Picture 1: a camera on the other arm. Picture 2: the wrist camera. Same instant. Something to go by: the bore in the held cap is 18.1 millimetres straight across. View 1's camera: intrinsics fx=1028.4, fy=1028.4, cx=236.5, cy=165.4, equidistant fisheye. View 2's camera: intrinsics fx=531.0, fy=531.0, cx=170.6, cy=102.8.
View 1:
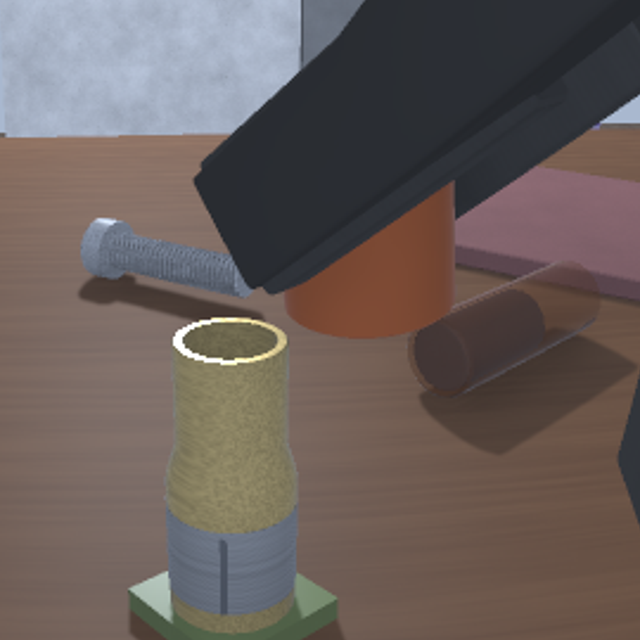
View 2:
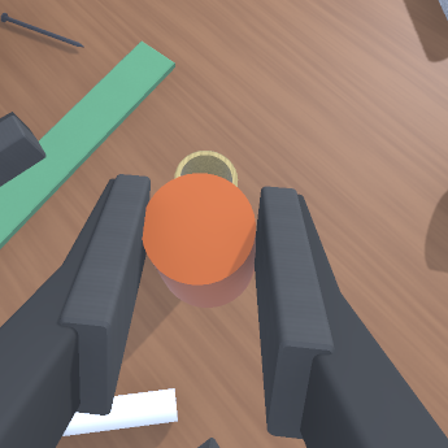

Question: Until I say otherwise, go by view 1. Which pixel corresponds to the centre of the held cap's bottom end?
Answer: (369, 299)
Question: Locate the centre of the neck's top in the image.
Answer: (230, 339)
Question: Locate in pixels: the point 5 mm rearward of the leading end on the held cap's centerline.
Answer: (368, 264)
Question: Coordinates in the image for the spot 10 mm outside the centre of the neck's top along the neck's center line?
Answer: (229, 276)
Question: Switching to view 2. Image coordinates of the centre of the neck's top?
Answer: (206, 178)
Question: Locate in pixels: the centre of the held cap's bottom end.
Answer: (206, 257)
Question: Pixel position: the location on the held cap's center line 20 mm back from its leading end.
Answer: (198, 229)
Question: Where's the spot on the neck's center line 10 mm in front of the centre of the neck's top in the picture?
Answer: (207, 164)
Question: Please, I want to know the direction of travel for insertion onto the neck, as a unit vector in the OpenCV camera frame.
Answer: [0.03, 0.50, 0.87]
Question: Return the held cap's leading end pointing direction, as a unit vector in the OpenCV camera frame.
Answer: [0.14, 0.52, 0.85]
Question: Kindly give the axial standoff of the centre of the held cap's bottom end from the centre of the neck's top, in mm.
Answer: 12 mm
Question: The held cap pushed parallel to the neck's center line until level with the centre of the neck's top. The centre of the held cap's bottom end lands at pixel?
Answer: (205, 269)
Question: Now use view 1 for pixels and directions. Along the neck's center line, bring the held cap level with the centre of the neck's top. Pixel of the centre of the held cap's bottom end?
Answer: (366, 385)
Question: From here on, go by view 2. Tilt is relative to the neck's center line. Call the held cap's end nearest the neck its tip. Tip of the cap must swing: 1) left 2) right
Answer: 1
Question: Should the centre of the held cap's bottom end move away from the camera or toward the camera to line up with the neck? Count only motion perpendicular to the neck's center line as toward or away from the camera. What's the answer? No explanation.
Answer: Away
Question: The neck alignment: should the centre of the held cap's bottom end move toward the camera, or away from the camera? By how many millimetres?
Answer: Away, 24 mm
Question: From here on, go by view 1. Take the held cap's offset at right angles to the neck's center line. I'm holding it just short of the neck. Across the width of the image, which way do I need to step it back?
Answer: To the left.
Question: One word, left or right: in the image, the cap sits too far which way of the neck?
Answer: right
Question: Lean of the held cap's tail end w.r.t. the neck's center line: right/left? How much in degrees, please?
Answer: Left, 4.7°
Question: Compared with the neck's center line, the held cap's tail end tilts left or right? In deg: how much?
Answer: Left, 4.7°
